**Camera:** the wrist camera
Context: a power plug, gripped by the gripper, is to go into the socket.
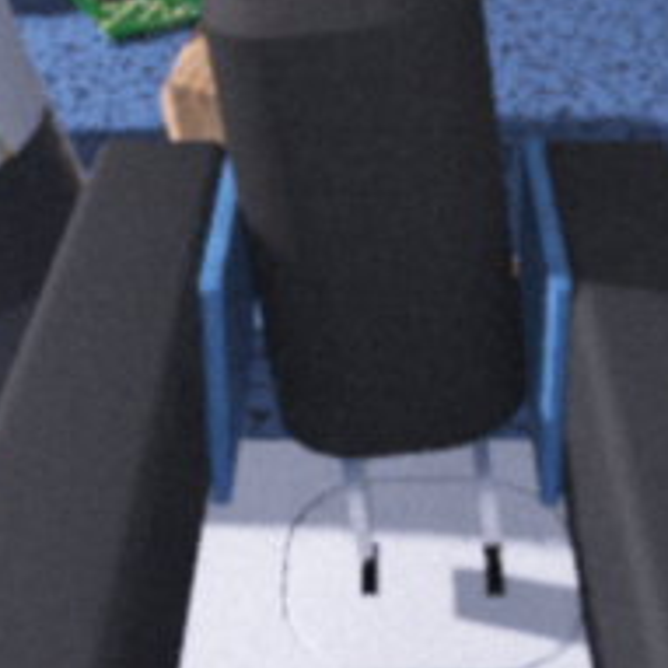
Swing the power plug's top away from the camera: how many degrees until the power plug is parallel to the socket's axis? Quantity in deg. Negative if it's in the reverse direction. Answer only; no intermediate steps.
1
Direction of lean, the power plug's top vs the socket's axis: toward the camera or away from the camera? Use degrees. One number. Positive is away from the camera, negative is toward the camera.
-1
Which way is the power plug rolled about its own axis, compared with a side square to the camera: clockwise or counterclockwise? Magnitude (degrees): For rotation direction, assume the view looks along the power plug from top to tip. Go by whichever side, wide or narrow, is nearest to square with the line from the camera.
clockwise, 5°
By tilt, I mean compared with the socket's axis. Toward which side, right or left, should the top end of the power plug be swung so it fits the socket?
right
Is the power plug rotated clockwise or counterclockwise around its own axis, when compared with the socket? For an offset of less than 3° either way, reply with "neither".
neither
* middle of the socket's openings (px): (432, 569)
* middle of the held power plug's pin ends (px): (428, 528)
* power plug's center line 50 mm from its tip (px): (359, 90)
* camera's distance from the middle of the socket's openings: 15.4 cm
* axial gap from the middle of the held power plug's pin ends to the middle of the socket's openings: 6.0 mm
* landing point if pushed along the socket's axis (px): (428, 574)
